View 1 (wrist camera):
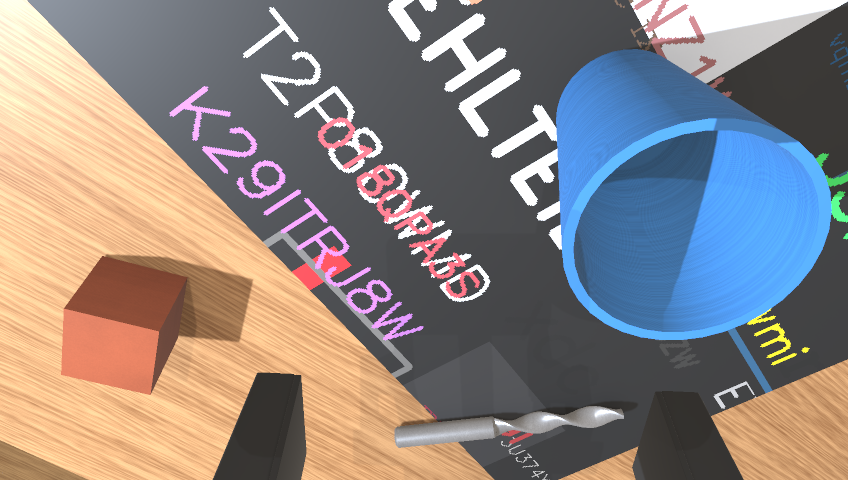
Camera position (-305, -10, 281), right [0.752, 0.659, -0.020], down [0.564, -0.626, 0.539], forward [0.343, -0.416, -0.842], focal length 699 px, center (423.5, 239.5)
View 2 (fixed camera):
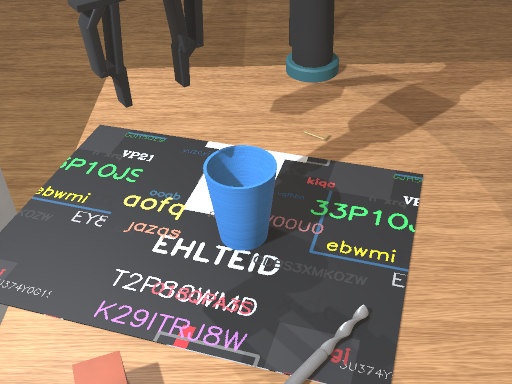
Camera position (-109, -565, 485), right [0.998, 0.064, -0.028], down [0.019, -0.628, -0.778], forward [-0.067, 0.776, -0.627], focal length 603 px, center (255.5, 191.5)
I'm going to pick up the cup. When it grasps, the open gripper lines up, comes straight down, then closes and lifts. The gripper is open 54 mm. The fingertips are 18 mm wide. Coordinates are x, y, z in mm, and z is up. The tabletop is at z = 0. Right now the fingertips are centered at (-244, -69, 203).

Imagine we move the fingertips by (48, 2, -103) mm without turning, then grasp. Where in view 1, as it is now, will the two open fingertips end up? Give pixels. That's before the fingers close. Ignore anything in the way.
(490, 235) and (666, 243)

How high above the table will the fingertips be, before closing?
100 mm

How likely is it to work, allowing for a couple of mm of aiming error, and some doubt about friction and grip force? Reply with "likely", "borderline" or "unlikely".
borderline
